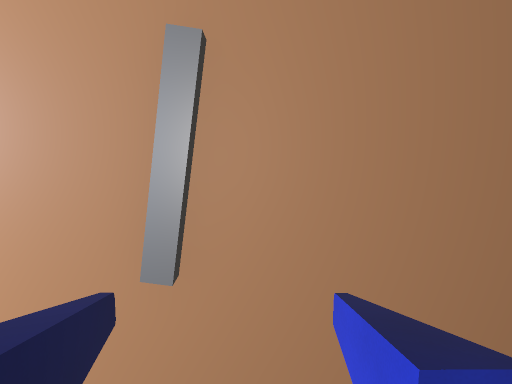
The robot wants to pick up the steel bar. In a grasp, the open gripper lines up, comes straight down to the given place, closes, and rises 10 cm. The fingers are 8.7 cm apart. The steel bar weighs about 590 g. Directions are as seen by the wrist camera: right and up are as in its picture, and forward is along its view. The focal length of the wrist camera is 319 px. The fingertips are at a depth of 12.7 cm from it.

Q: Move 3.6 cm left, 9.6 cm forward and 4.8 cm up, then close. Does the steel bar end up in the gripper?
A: Yes

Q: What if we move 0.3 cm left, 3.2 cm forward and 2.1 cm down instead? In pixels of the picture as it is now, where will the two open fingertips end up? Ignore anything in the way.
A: [137, 325] and [311, 325]

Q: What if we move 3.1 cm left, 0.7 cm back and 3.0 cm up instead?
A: [23, 235] and [255, 236]

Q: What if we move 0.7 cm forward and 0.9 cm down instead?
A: [122, 322] and [329, 322]

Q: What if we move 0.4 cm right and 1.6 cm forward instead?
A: [140, 295] and [334, 295]

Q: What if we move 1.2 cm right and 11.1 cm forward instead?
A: [197, 253] and [313, 254]

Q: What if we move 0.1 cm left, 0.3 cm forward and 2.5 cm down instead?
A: [115, 366] and [328, 366]

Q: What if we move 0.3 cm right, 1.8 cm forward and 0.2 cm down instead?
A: [139, 297] and [330, 298]
